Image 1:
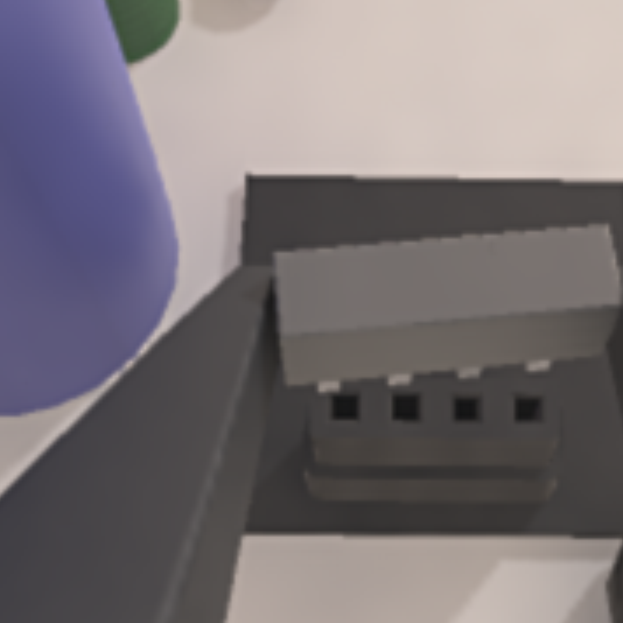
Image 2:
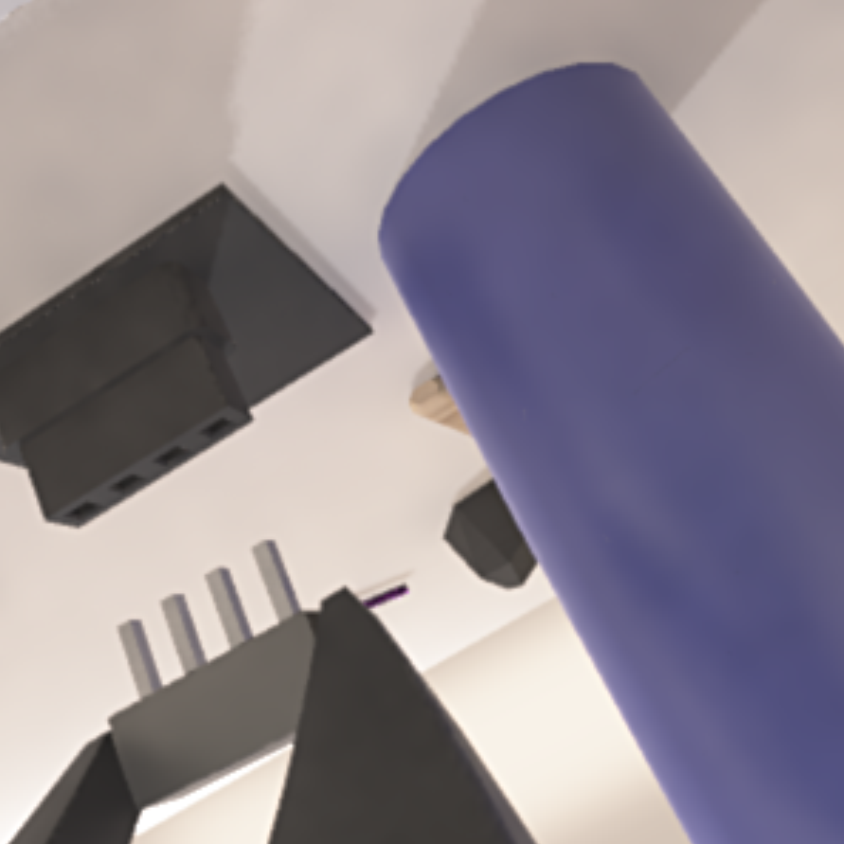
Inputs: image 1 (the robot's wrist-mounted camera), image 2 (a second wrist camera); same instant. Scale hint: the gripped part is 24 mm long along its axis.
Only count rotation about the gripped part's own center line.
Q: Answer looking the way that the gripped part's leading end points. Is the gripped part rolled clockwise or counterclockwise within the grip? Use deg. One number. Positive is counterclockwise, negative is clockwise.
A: 8

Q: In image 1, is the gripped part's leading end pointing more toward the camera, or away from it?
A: Away
